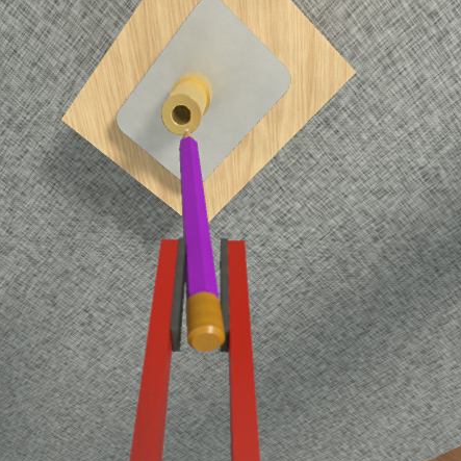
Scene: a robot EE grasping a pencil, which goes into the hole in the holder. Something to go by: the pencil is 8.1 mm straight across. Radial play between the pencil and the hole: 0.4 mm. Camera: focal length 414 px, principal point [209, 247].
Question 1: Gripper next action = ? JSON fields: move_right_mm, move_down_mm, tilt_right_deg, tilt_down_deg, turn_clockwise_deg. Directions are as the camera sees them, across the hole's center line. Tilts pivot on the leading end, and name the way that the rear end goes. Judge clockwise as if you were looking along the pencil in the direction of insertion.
{"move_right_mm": -2.8, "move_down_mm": -5.3, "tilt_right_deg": -7, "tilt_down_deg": -8, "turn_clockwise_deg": 0}
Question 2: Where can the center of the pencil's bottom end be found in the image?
[186, 129]
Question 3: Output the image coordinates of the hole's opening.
[181, 115]
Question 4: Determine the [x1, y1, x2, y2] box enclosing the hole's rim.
[171, 105, 190, 125]
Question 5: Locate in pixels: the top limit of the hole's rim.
[181, 105]
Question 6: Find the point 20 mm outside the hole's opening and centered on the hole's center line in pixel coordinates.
[176, 124]
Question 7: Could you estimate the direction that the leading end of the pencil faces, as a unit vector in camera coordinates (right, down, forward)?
[-0.08, -0.59, 0.80]
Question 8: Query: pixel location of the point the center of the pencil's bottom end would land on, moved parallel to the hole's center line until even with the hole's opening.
[187, 127]
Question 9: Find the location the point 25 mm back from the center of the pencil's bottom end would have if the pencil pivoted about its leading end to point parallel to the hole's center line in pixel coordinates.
[180, 143]
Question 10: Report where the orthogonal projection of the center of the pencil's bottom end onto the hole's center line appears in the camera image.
[180, 117]
